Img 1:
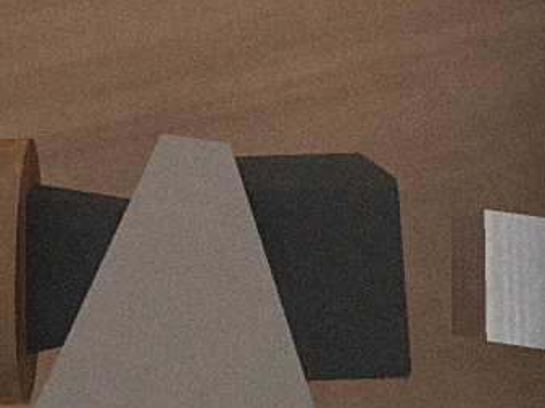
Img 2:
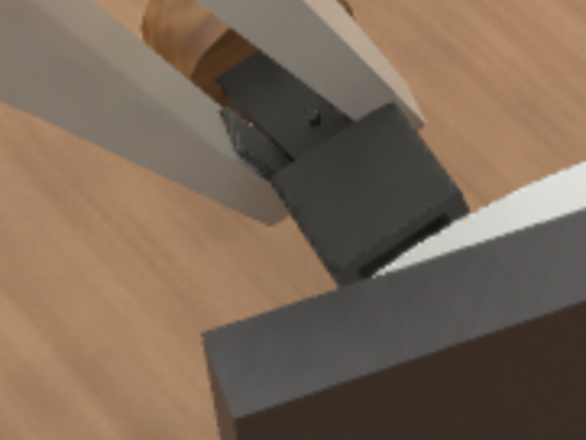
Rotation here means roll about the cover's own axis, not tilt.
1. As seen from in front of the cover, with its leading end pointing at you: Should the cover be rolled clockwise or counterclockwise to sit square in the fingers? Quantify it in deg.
Counterclockwise, 14°

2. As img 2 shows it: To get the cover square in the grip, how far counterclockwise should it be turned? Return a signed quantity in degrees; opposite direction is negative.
+14

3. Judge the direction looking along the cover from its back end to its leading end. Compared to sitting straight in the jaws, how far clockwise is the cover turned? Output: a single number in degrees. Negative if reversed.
-14
